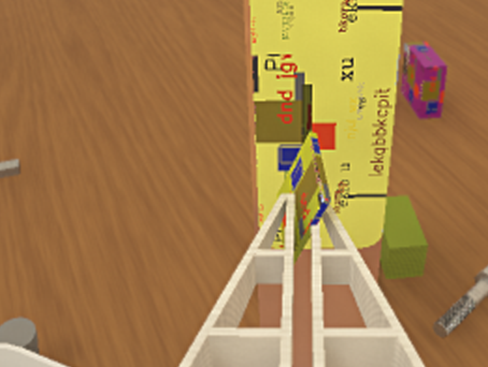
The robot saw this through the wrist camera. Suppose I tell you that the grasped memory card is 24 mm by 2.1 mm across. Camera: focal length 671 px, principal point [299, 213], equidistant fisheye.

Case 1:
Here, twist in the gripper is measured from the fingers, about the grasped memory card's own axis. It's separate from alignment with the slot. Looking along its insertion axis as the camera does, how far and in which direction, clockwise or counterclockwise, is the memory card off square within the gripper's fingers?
It's 24.2° clockwise off square in the fingers.
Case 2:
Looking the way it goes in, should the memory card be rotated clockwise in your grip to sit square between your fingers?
No
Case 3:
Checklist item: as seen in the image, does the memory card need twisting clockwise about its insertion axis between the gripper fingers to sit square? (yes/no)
No
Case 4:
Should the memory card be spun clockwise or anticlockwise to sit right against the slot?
anticlockwise
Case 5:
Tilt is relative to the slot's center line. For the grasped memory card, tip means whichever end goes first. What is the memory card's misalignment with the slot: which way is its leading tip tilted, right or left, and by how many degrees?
Left, 4.2 degrees
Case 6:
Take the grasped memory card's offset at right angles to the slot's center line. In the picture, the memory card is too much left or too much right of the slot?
Too much left
